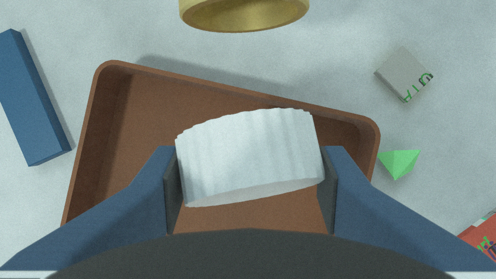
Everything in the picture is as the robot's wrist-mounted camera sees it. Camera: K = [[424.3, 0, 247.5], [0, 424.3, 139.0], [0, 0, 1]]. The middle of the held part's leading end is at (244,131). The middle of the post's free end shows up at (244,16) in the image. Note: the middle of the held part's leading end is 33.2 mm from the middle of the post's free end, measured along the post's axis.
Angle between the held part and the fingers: 58 degrees
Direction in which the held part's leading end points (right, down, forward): [-0.18, -0.96, 0.22]
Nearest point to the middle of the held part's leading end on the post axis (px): (252,129)
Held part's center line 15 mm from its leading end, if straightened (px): (247,180)
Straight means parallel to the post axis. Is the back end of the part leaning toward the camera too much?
Yes
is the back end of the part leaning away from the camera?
no
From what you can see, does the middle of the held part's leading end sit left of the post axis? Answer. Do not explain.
Yes
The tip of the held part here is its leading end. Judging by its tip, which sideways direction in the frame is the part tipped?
Left
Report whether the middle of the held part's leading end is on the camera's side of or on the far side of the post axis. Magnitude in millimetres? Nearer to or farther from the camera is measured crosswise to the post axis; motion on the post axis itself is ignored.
Far side, 7.5 mm
